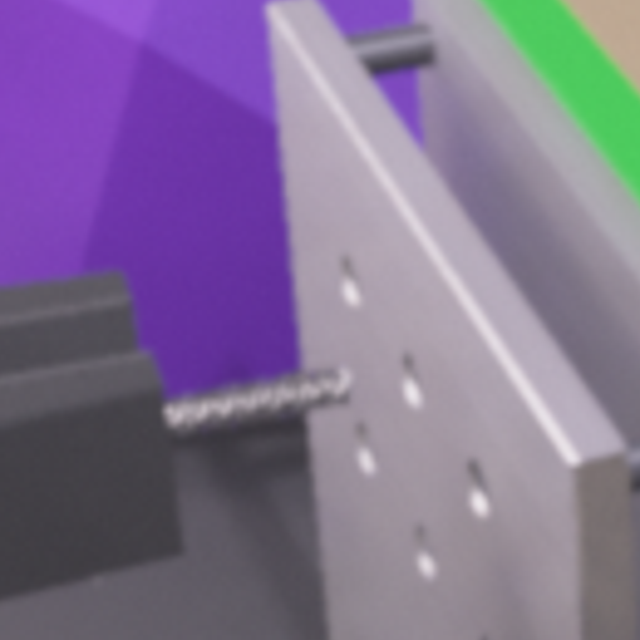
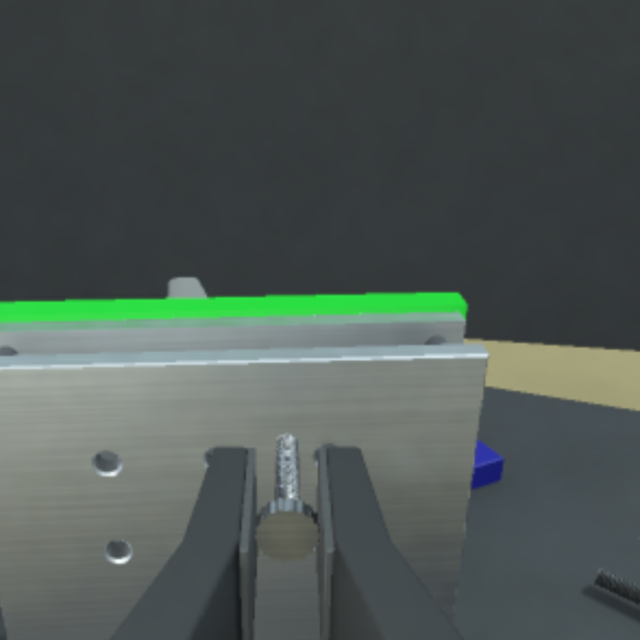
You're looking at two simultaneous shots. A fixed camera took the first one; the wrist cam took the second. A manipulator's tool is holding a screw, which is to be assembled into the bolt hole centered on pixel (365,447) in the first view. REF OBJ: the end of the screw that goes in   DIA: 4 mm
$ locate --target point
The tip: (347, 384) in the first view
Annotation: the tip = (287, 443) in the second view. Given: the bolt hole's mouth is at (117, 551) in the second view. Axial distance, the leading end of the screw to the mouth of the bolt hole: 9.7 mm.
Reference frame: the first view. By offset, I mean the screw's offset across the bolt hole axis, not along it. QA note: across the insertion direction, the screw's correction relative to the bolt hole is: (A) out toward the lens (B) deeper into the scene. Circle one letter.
B

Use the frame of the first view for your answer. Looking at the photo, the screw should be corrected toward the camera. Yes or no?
No

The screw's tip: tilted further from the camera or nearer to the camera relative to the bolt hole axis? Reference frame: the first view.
Nearer

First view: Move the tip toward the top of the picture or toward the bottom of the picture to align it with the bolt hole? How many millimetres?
6.6 mm down

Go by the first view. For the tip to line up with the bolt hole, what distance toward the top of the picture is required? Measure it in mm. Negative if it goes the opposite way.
-6.6
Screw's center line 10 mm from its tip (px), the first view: (242, 404)
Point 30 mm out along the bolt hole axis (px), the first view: (88, 511)
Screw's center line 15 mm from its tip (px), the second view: (287, 492)
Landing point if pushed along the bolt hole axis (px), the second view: (284, 415)
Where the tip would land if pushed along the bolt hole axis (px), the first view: (445, 362)
